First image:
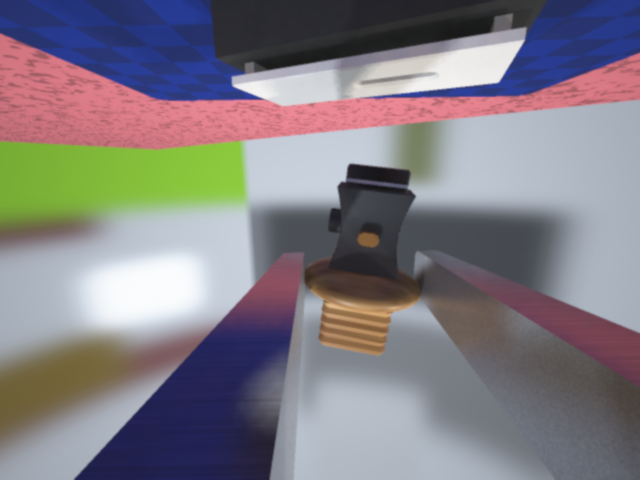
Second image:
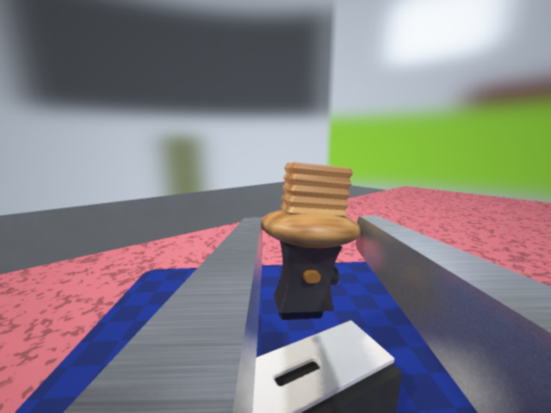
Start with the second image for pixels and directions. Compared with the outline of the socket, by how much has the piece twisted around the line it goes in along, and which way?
Clockwise, 13.7°.
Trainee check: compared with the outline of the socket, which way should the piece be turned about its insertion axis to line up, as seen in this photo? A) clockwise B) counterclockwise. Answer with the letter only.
B
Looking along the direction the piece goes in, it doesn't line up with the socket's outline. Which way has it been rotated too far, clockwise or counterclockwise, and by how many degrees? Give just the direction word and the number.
clockwise 13.7
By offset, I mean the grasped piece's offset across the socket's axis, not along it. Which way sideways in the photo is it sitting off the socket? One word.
right
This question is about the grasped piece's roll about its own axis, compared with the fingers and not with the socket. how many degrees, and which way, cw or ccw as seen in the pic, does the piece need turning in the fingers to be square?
10.9° cw
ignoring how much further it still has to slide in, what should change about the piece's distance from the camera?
make it closer
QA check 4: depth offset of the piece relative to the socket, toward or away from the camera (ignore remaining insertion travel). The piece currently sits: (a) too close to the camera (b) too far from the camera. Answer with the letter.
b
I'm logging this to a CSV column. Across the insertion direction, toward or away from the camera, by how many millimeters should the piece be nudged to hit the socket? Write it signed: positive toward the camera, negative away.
5.4
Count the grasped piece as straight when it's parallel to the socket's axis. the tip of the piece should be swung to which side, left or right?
right
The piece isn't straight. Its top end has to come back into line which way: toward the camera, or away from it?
toward
